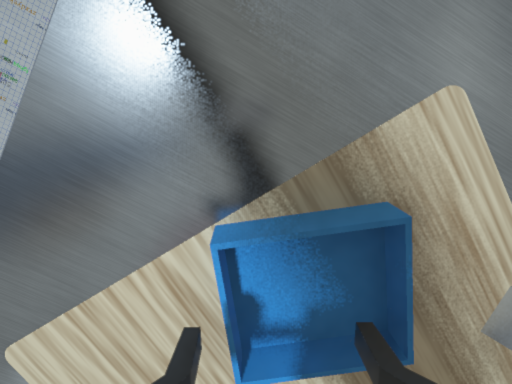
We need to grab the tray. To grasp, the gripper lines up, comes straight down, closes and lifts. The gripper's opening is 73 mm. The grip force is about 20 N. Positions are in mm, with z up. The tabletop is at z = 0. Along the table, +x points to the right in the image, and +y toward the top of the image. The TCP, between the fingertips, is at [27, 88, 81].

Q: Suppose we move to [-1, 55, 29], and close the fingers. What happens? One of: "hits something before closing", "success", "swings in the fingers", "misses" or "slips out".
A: success
